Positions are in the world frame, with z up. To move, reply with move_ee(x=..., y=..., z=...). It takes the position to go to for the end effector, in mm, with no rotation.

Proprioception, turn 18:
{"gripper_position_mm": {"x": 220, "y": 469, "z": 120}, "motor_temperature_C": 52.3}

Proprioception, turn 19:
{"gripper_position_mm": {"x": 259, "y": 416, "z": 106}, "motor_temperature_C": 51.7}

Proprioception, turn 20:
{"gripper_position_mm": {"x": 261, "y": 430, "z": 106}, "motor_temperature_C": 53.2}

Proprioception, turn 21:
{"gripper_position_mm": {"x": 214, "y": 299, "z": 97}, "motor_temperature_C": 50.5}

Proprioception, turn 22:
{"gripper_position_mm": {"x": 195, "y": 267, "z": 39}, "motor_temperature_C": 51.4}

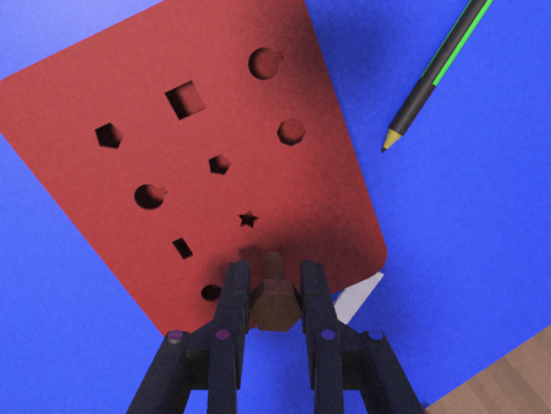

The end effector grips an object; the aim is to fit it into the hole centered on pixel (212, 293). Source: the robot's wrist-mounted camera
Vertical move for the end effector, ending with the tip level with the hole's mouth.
move_ee(x=195, y=267, z=38)
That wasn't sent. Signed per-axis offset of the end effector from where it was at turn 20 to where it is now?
{"x": -66, "y": -163, "z": -67}
